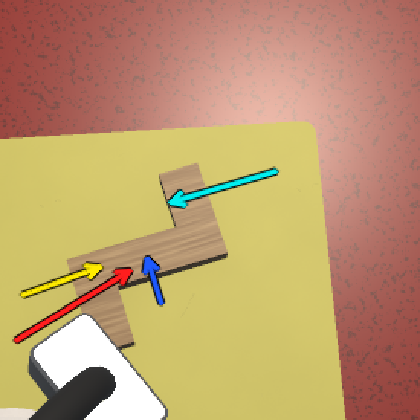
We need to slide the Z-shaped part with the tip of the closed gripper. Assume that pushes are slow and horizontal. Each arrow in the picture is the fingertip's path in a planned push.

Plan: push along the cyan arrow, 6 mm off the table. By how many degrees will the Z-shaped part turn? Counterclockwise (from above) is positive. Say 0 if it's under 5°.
13

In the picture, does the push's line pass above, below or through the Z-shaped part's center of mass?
Above it

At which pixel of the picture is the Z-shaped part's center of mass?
(147, 258)

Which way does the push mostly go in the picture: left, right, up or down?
left

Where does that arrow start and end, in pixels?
From (275, 171) to (170, 202)
